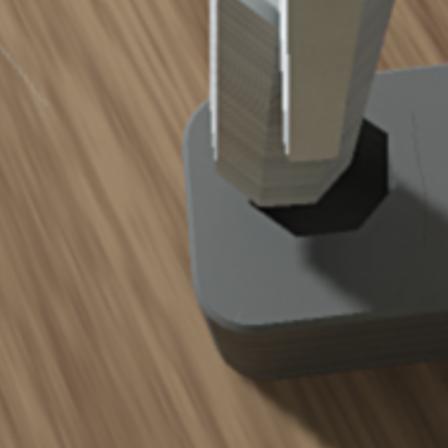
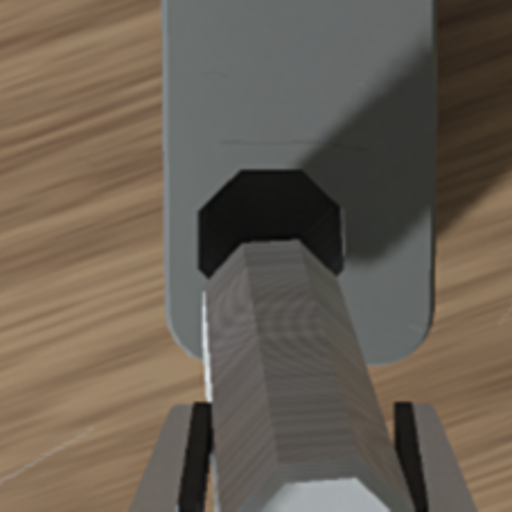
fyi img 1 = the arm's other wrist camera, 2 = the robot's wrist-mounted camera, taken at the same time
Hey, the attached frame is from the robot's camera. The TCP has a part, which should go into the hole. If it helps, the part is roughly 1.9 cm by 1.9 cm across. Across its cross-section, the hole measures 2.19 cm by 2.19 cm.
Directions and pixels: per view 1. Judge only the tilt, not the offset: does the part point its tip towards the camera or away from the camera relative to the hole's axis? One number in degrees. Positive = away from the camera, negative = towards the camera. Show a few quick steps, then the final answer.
If it were straight, the part would be seen about 29° from end-on
It's seen about 23° from end-on
Its rear end leans 29 - 23 = 6° towards the camera, so its tip points away from the camera
Answer: 6

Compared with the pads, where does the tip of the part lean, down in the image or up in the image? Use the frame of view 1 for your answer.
up
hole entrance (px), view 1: (319, 168)
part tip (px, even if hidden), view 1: (280, 145)
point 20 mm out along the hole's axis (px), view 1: (310, 99)
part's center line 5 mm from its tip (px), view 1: (282, 131)
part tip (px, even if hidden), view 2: (269, 306)
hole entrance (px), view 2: (271, 240)
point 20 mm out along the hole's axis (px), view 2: (266, 320)
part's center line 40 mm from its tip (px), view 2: (303, 477)
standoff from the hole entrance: 8.5 mm
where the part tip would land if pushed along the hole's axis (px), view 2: (271, 273)
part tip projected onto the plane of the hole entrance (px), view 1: (285, 172)

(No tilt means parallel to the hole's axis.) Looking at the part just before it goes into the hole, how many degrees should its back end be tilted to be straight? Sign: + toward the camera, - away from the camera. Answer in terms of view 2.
-7°

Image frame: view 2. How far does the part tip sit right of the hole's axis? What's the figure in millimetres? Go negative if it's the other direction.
0.3
